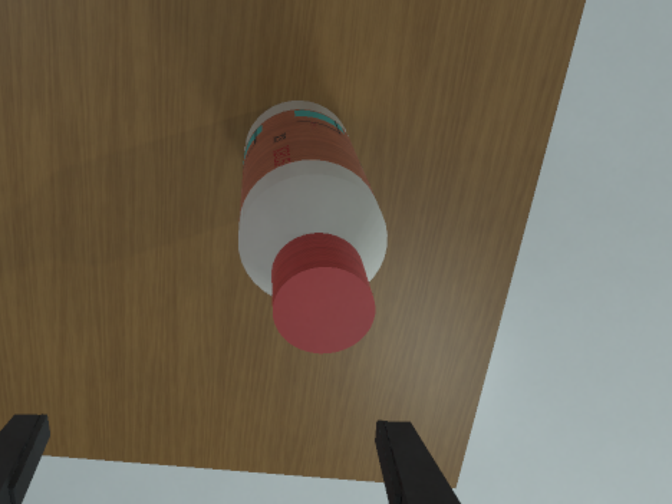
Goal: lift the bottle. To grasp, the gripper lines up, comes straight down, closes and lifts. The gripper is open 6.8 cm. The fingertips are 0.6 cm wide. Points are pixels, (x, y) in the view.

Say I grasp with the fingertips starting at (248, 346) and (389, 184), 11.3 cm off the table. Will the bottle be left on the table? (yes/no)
no
